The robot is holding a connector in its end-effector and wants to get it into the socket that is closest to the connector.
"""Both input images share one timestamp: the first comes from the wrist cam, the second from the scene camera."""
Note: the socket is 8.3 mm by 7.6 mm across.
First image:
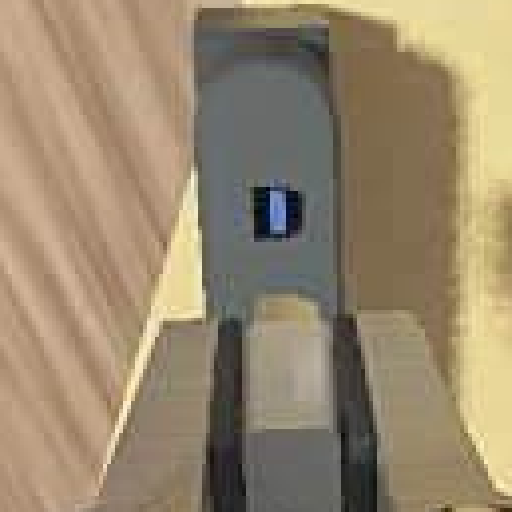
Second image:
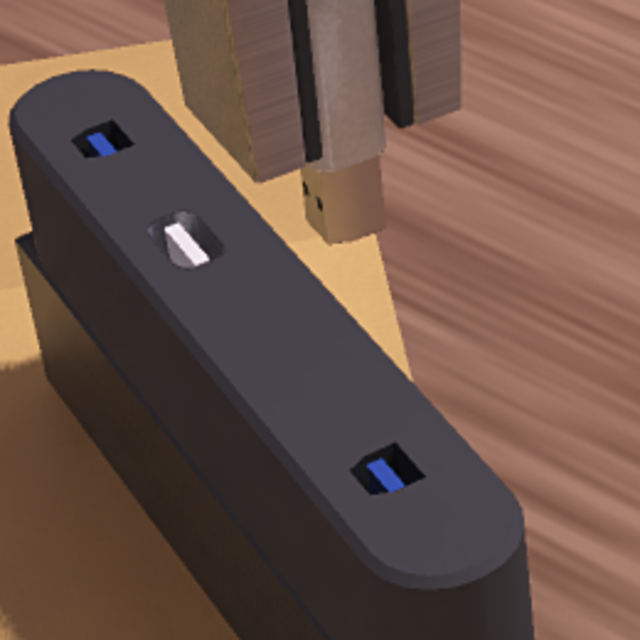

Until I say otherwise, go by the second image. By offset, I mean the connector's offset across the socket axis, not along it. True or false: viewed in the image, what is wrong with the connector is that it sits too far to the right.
False
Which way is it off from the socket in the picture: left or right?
Left
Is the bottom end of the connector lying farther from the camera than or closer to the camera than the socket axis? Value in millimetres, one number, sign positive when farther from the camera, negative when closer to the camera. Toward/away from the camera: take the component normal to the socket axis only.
2.7
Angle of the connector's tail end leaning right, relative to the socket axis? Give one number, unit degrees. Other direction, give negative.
1
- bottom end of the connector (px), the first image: x=287, y=325
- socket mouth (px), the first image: x=278, y=213
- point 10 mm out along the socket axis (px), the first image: x=280, y=232
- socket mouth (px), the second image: x=385, y=471
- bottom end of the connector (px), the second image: x=343, y=223
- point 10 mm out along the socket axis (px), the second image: x=377, y=414
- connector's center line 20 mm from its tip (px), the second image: x=330, y=89
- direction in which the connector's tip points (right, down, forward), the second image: [-0.03, 0.80, 0.60]
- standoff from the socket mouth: 39.1 mm
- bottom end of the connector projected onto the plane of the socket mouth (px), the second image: x=375, y=458
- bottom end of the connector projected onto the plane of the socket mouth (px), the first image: x=278, y=231
